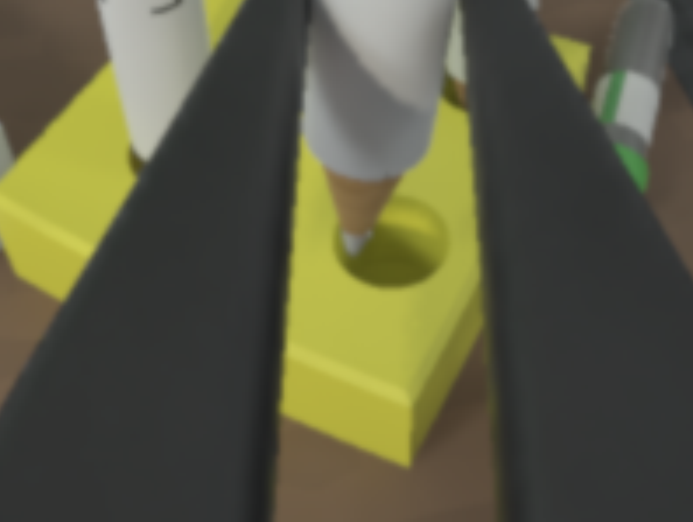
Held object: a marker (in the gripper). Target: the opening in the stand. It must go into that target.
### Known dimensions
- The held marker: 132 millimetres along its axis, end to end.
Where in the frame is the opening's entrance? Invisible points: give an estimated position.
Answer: (391, 240)

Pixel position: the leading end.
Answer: (353, 249)

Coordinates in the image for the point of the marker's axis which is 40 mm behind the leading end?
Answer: (378, 44)

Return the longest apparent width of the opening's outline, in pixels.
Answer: 118 px

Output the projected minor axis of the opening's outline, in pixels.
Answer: 94 px

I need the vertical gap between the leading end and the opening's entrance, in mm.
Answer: 17.1 mm

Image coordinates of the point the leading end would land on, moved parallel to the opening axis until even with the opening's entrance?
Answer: (355, 311)

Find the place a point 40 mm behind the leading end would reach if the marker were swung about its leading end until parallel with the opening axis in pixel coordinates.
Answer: (345, 42)

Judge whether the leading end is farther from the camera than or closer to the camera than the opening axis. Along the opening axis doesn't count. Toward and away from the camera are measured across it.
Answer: closer

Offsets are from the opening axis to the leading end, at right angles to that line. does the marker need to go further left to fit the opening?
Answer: no

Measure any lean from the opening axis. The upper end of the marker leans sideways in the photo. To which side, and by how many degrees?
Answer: Right, 5°

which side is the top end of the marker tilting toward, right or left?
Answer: right
